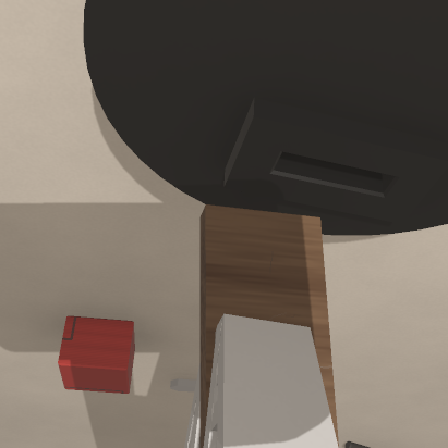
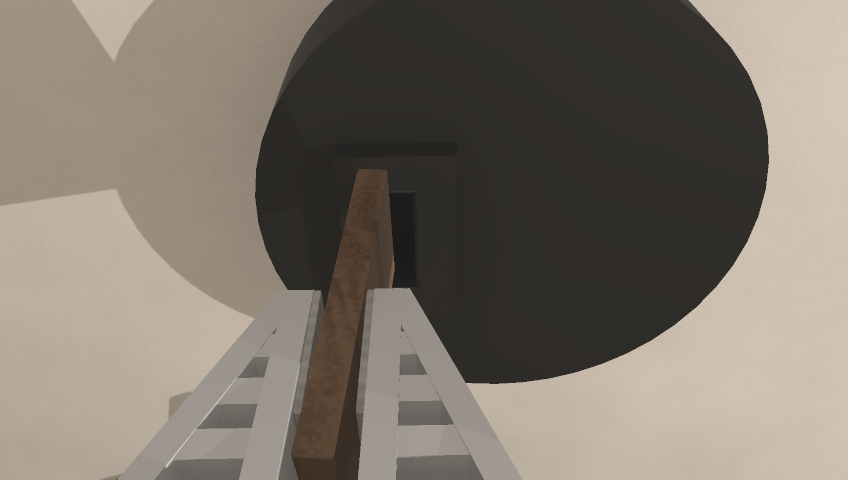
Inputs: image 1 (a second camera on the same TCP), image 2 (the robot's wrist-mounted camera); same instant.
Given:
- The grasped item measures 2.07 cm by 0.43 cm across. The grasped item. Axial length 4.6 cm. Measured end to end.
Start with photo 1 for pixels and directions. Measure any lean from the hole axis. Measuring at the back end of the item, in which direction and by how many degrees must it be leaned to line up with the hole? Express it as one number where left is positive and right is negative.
+3°
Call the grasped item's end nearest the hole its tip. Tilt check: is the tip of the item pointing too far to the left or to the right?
left
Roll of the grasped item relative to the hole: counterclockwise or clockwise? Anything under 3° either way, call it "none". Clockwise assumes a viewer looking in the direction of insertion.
none
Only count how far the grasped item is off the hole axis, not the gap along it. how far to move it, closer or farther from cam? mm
farther, 1.7 mm
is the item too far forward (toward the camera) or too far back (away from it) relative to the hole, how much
too far forward, 1.7 mm
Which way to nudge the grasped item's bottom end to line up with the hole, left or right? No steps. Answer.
right
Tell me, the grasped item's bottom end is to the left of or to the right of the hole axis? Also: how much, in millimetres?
left, 13.2 mm
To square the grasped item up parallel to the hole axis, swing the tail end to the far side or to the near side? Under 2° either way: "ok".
near side
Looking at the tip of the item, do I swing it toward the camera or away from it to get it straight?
Away
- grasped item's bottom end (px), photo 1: [260, 216]
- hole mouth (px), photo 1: [334, 175]
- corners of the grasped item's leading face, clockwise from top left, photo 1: [205, 203], [320, 216], [312, 228], [200, 215]
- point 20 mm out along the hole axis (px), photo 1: [337, 268]
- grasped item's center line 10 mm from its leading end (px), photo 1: [262, 267]
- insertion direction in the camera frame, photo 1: [0.03, -0.85, 0.53]
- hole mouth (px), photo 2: [399, 244]
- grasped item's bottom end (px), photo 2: [377, 220]
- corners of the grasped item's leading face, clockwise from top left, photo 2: [358, 168], [387, 168], [394, 267], [369, 266]
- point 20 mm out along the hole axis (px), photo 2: [396, 322]
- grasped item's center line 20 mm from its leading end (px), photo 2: [359, 318]
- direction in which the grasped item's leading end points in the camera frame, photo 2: [0.07, -0.69, 0.72]
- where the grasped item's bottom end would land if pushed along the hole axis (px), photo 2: [380, 184]
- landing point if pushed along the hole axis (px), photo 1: [262, 169]
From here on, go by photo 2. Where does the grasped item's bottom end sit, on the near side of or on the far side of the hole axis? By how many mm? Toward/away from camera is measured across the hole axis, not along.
near side, 12.7 mm
